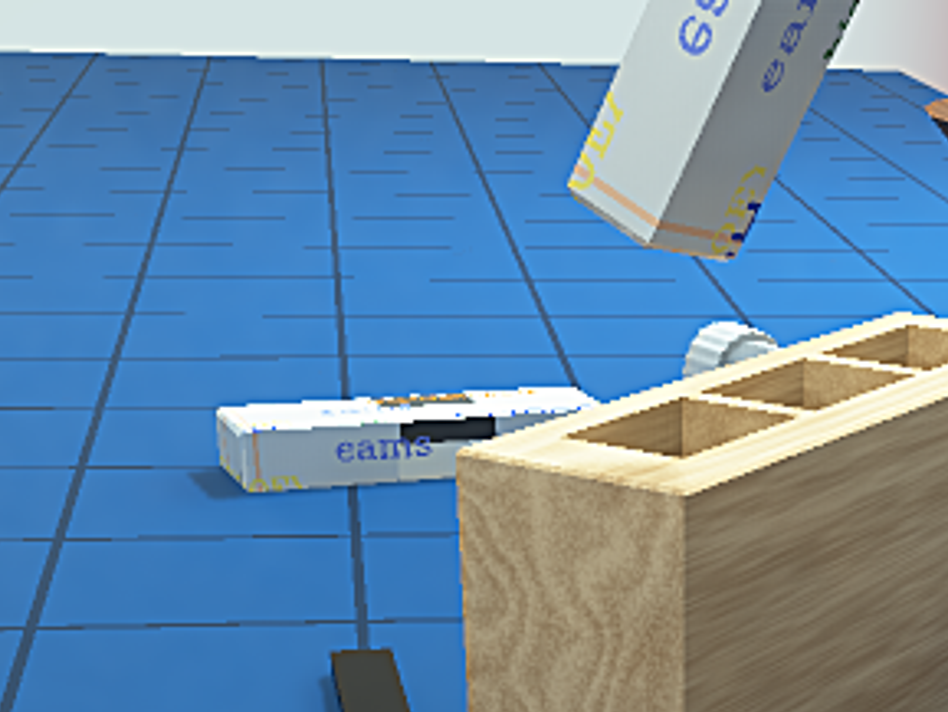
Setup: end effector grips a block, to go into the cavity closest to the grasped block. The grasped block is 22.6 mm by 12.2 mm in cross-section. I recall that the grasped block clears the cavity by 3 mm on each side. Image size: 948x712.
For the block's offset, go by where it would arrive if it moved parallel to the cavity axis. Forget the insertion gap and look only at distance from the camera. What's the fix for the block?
Move it away from the camera.
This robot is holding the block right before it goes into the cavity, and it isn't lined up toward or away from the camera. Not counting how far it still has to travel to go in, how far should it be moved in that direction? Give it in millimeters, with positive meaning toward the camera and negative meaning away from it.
-6.0 mm
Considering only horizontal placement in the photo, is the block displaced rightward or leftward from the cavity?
It's displaced leftward.
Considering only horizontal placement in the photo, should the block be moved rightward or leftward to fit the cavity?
It should be moved rightward.
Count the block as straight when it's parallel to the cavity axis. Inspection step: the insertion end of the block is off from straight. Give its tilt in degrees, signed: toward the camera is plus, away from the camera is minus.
-2°
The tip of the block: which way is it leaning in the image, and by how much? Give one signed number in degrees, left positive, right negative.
26°
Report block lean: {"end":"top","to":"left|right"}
{"end":"top","to":"right"}
